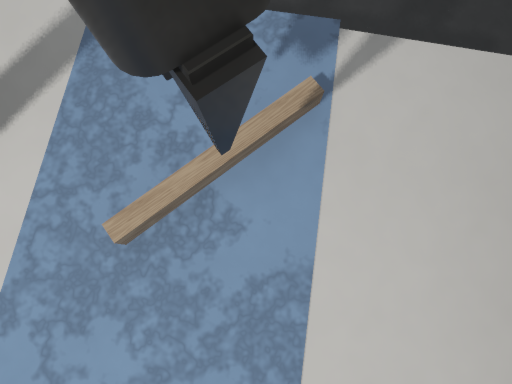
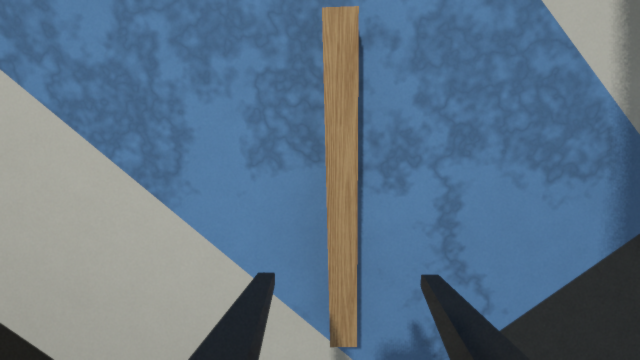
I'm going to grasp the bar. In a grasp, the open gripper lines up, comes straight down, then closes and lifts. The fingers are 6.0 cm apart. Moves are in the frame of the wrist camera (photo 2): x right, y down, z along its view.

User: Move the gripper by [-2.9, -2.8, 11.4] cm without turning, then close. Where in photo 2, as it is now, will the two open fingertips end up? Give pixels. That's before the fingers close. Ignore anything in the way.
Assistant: [257, 196] and [335, 197]

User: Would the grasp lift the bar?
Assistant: No.
